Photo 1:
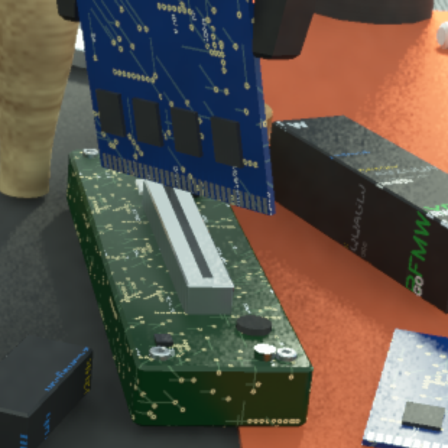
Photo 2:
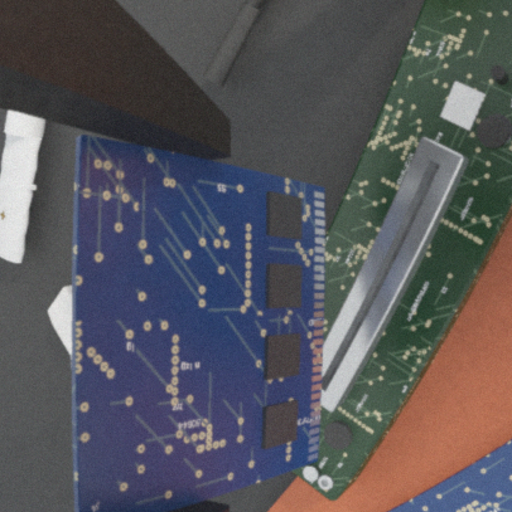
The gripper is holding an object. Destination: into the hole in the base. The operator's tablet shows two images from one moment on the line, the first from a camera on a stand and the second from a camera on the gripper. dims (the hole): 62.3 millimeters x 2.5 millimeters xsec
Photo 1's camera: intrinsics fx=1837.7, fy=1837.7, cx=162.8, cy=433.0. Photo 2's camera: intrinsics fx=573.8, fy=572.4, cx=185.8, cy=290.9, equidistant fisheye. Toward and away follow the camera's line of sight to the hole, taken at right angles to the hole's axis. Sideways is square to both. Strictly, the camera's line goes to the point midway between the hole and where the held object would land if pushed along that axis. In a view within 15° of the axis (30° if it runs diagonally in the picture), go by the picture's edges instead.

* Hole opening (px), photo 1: (186, 227)
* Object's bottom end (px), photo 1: (184, 189)
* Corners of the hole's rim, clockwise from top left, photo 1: (161, 183), (171, 183), (213, 278), (202, 277)
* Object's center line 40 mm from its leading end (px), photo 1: (162, 18)
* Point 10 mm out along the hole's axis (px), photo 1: (189, 188)
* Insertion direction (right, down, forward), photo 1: [-0.08, 0.89, 0.46]
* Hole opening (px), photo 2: (377, 283)
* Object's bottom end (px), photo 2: (321, 326)
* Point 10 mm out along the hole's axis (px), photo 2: (361, 289)
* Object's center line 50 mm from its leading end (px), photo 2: (138, 337)
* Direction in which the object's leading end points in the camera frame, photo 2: [0.75, 0.01, 0.67]
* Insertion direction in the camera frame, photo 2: [0.63, -0.13, 0.77]
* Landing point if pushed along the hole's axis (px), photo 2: (345, 315)
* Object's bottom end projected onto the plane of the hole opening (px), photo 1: (179, 244)
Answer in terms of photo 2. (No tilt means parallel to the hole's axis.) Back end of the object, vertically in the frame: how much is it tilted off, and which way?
10°, up
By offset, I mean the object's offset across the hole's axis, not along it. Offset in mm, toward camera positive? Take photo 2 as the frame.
-10.7 mm
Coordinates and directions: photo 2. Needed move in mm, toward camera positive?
10.7 mm
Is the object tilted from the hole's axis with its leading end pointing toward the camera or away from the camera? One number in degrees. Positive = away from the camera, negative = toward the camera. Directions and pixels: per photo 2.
-6
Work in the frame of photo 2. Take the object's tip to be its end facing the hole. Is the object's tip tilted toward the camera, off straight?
Yes.
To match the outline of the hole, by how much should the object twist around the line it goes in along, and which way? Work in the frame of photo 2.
Clockwise, 31°.
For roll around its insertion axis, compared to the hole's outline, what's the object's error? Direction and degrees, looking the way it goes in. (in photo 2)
Counterclockwise 31°
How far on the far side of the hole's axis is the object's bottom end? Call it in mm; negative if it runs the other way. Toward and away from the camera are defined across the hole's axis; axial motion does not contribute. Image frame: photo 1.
-11.5
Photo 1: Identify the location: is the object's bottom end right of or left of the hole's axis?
Left
